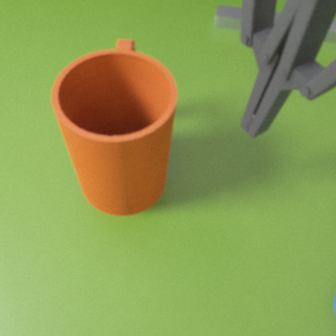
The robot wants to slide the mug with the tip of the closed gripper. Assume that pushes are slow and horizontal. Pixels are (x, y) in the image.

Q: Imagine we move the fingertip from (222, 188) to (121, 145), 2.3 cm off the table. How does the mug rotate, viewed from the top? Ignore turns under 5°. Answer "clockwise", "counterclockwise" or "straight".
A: counterclockwise
